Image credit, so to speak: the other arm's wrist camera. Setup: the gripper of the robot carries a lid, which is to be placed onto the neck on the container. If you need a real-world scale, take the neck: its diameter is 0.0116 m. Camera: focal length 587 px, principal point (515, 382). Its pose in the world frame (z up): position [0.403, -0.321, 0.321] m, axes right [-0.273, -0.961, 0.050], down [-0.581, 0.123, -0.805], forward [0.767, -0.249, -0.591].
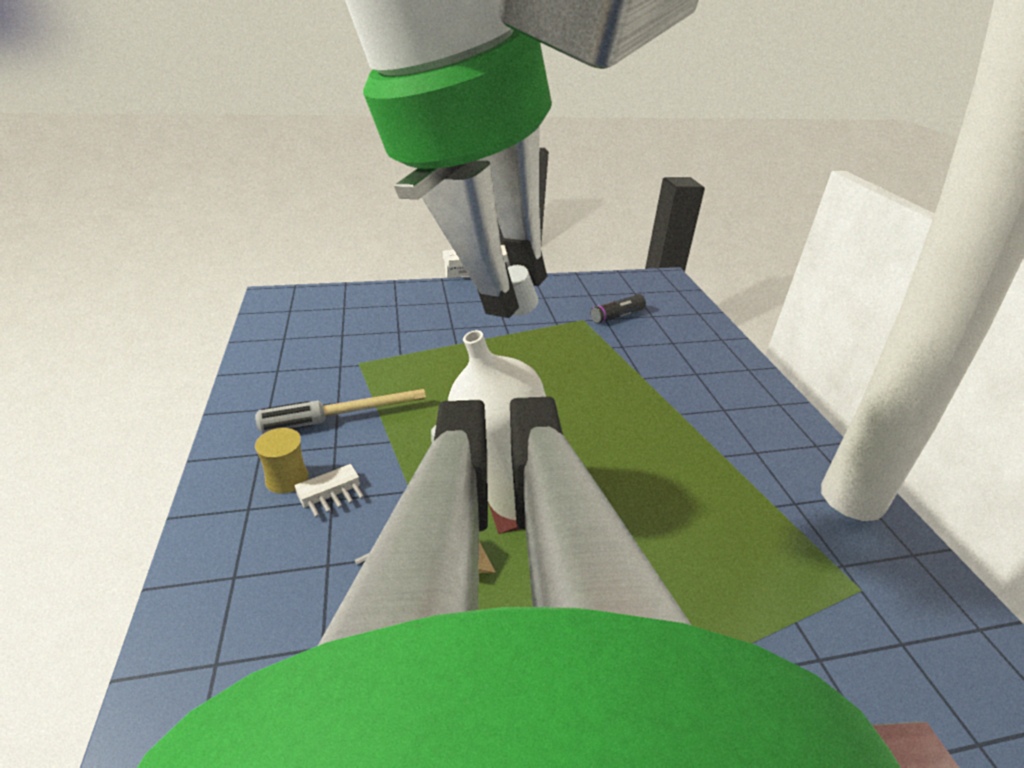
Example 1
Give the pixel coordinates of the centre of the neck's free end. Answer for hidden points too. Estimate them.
(472, 336)
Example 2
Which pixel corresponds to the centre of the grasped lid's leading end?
(522, 304)
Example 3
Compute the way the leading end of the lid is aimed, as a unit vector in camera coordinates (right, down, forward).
[0.31, 0.63, 0.71]
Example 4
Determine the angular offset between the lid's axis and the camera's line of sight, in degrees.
51 degrees
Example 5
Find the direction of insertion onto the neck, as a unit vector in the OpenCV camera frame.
[0.24, 0.73, 0.64]
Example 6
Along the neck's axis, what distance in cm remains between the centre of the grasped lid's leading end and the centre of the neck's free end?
2.55 cm
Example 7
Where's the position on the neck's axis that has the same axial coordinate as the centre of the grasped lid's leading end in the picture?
(459, 300)
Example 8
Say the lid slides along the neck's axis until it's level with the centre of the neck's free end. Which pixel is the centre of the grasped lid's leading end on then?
(533, 342)
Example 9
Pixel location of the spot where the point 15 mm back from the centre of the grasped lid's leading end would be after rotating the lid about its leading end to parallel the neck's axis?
(515, 279)
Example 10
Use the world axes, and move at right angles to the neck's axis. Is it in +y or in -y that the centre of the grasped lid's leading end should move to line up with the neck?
+y
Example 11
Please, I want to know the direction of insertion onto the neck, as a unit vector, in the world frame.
[0.00, -0.30, -0.95]
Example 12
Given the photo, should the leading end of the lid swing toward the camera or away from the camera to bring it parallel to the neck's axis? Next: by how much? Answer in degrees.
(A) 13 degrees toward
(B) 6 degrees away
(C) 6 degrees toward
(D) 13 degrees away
C
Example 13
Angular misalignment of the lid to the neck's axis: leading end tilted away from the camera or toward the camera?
away
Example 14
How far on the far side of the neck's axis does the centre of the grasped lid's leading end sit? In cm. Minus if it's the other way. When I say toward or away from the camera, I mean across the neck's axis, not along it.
-2.37
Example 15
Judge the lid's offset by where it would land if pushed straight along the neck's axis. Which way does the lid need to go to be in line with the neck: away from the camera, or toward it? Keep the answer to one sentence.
It needs to go away from the camera.
